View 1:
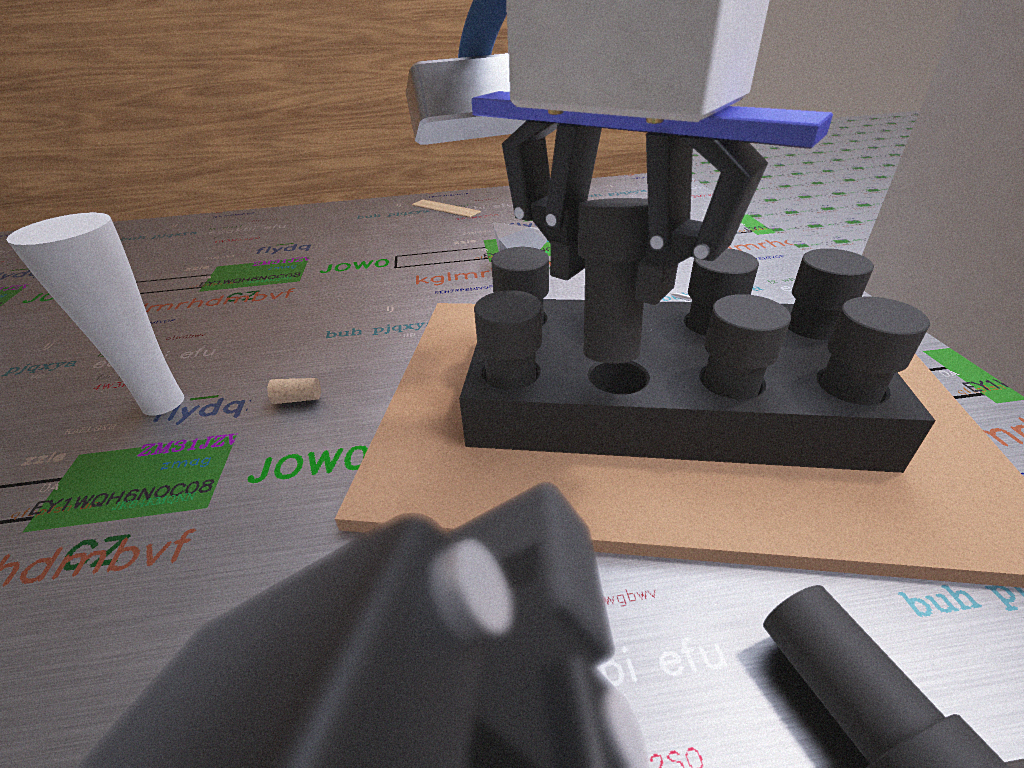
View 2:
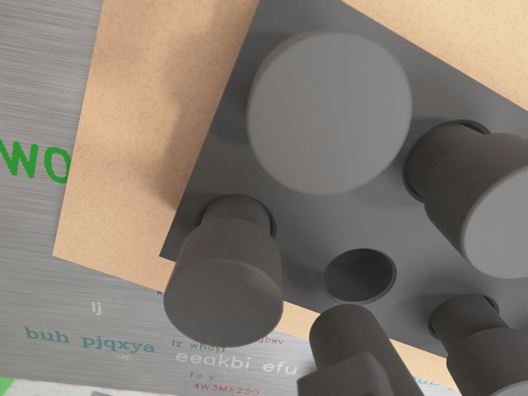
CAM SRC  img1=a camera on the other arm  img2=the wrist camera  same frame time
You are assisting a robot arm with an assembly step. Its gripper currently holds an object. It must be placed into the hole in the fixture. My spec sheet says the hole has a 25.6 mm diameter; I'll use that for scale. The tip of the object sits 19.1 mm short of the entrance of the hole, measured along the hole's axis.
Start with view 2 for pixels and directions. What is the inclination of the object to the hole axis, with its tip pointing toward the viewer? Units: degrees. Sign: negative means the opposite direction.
-9
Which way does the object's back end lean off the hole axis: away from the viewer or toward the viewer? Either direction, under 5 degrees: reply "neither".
Toward
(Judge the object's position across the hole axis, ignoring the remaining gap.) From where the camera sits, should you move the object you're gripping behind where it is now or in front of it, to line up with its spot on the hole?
In front
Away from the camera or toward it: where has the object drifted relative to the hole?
Away from it
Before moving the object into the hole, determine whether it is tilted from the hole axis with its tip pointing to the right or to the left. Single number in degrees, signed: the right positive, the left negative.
-7
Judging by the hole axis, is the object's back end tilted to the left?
No
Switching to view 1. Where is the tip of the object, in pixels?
[611, 352]
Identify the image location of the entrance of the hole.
[618, 375]
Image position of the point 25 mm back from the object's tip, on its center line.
[614, 294]
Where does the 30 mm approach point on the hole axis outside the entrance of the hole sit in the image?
[624, 318]
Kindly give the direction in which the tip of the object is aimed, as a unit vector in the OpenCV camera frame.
[0.05, 0.90, 0.44]
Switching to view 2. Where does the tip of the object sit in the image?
[344, 334]
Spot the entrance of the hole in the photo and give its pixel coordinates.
[358, 278]
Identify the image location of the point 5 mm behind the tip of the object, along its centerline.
[349, 345]
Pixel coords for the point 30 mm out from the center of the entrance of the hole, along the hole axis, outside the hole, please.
[386, 349]
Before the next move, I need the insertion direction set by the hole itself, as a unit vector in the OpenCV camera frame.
[0.00, -0.46, 0.89]
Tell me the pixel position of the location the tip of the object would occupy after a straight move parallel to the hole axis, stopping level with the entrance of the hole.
[333, 292]
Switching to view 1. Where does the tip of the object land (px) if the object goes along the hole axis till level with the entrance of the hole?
[607, 388]
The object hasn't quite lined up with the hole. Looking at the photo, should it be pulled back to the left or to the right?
It should be pulled back to the right.
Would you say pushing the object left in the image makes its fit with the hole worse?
Yes
